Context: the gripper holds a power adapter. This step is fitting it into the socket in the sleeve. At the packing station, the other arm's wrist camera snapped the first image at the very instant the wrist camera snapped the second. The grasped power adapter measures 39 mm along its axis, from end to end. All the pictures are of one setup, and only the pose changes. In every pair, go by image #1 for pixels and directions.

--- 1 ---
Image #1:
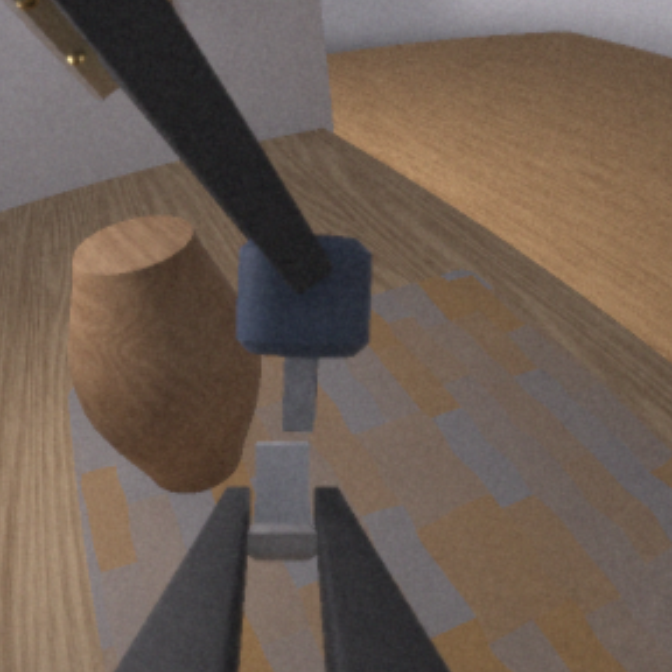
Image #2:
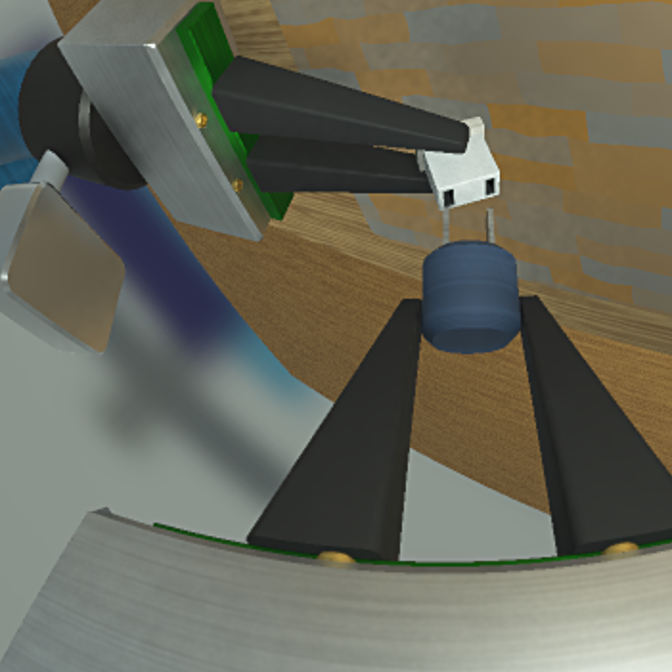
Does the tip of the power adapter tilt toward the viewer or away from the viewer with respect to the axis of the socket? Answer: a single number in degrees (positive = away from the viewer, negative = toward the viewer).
+17
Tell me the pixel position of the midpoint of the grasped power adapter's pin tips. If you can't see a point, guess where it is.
[299, 425]
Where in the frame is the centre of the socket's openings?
[282, 445]

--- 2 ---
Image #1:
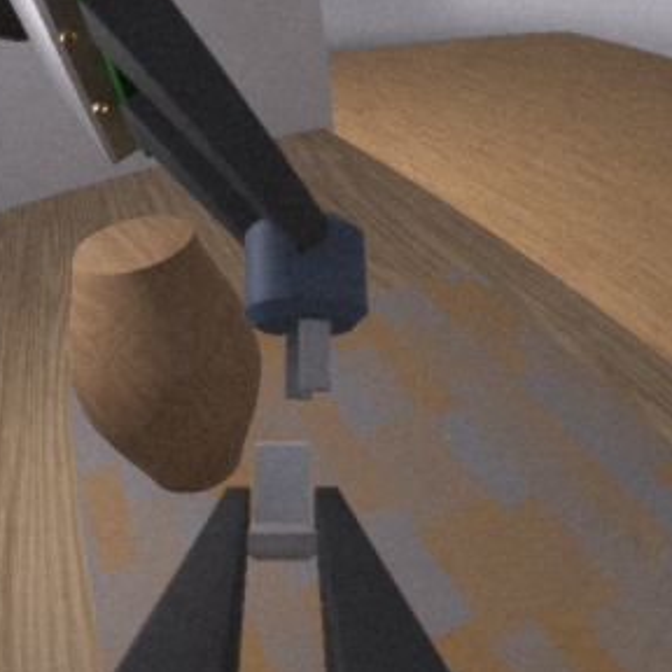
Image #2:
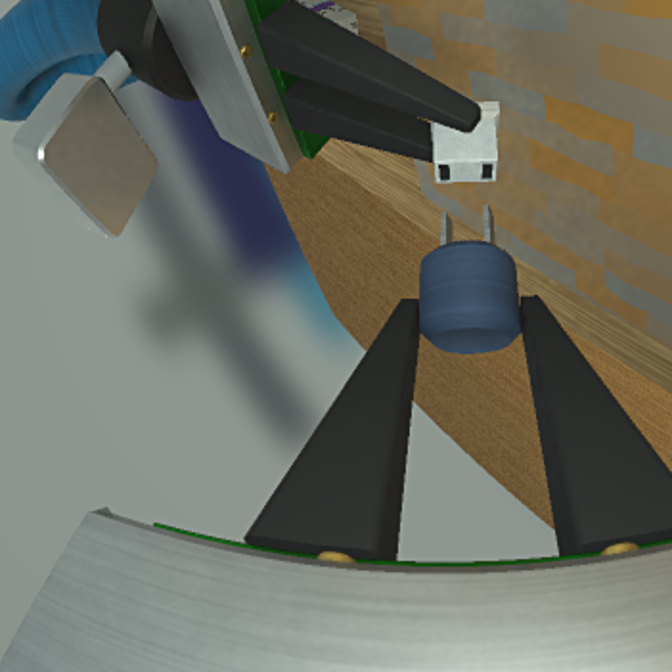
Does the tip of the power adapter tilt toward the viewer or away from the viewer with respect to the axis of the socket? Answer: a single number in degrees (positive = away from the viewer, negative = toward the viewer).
0
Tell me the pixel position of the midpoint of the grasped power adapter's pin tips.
[306, 395]
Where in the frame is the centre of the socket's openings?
[282, 445]

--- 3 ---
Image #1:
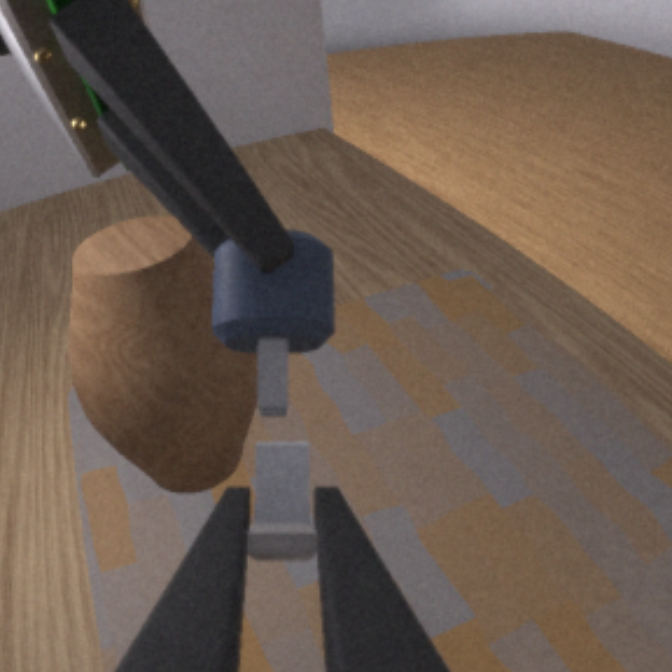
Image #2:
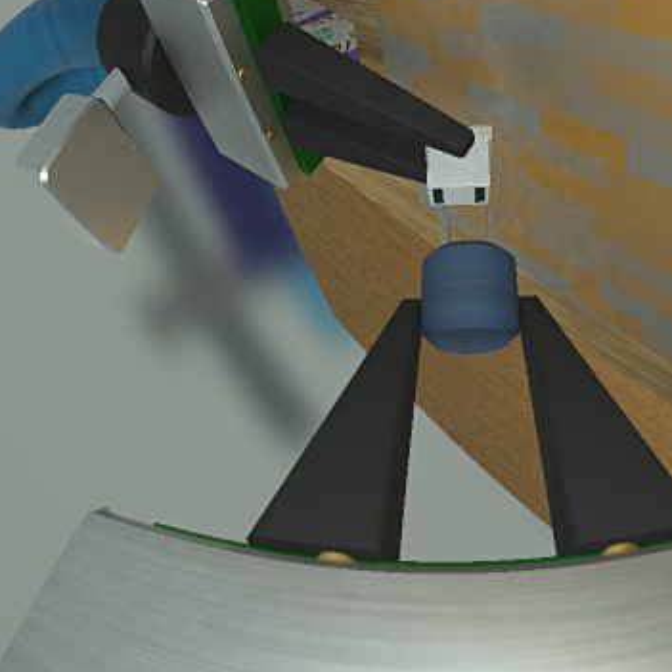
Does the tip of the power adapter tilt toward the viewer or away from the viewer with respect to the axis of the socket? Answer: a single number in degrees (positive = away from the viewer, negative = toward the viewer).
0
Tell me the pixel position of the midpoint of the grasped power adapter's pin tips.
[273, 413]
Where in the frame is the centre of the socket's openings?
[282, 445]

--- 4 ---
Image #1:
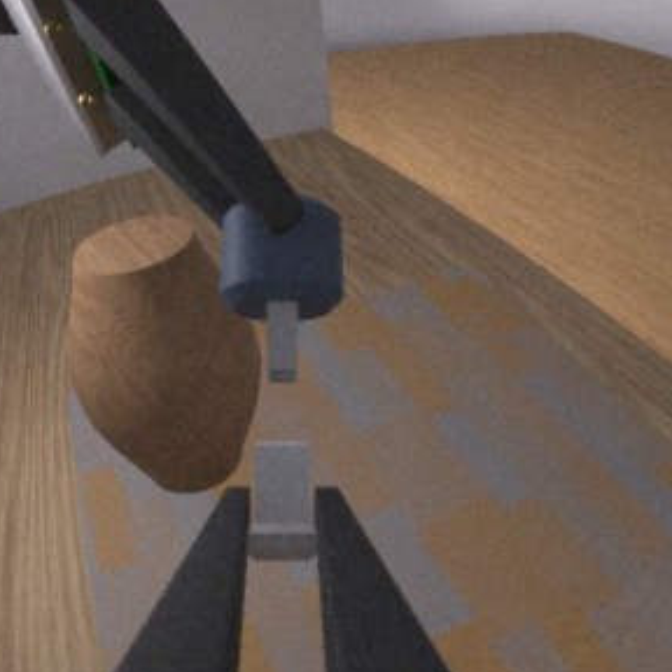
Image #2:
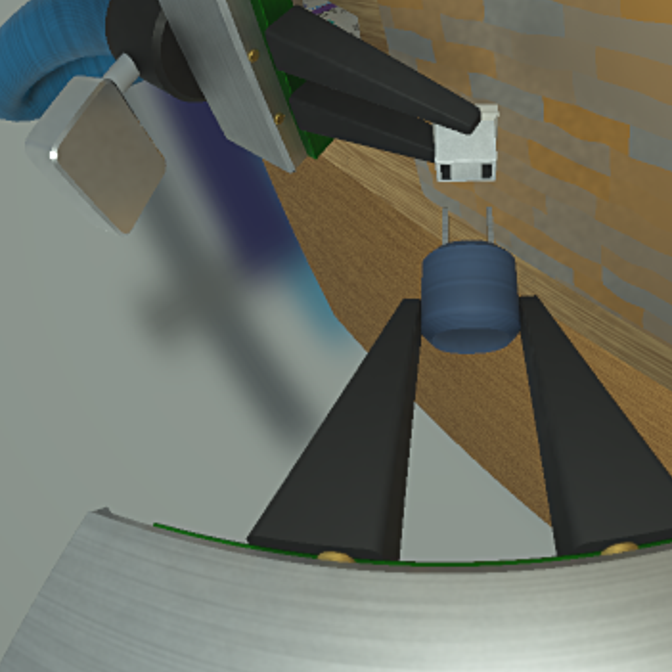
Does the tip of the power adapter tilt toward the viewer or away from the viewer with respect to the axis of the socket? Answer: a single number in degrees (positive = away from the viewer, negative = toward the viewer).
0
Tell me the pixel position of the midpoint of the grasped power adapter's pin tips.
[282, 377]
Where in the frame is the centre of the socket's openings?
[282, 445]

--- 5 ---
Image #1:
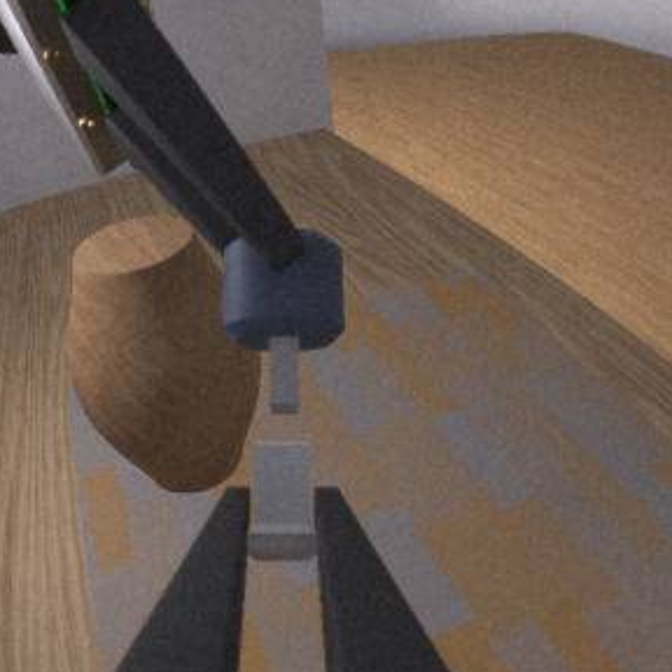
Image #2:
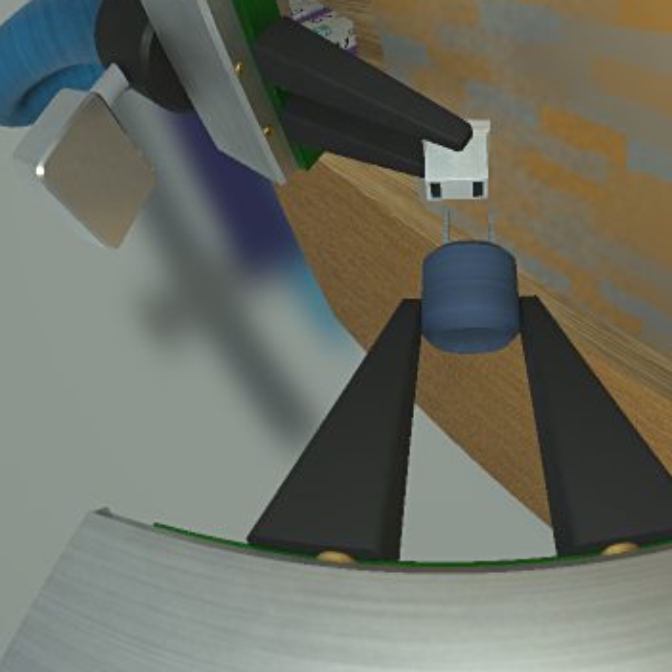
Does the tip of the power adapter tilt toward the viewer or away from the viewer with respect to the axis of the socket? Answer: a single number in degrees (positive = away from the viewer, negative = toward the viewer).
+1
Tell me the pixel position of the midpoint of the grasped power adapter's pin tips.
[284, 410]
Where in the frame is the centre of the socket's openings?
[282, 445]

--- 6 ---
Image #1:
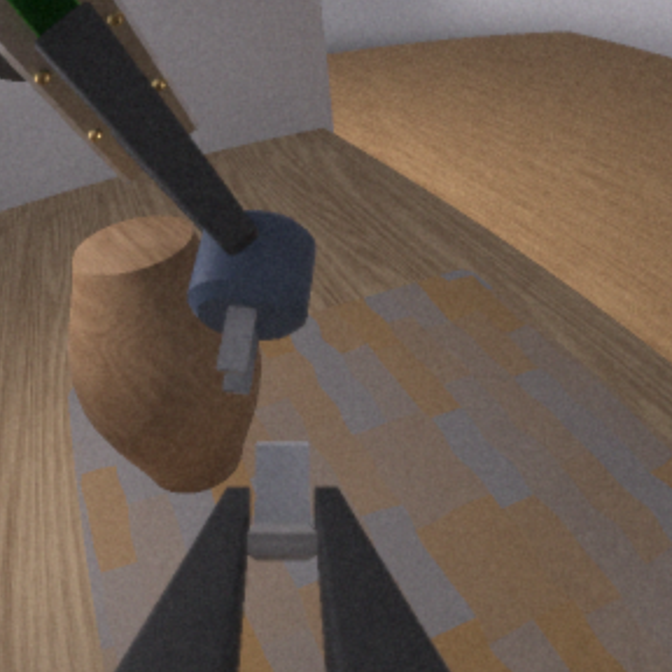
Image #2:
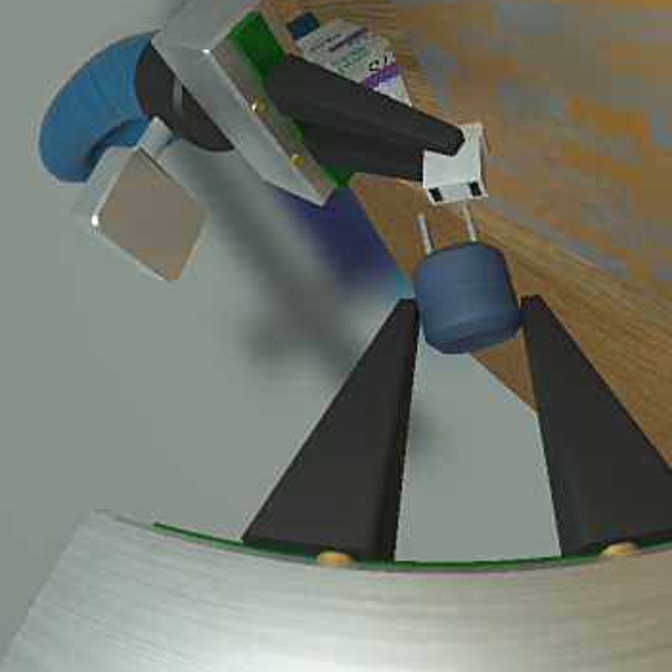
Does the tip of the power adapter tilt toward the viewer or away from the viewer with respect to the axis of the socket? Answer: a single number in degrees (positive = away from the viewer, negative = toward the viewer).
-11
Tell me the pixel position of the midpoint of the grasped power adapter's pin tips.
[233, 383]
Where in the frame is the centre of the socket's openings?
[282, 445]
